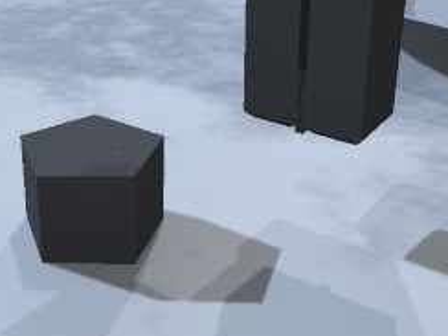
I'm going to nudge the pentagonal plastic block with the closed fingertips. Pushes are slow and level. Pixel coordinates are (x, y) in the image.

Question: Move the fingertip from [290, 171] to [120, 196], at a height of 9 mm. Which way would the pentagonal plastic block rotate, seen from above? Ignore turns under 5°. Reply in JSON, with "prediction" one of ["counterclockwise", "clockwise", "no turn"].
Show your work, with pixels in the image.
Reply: In the image, it goes mostly left.
The center of mass is at [91, 188]. Projected to the push's height, it's at [91, 200].
The push's line passes through the center of mass.
Pushing left, through the center of mass, slides it with almost no turn.
Answer: {"prediction": "no turn"}
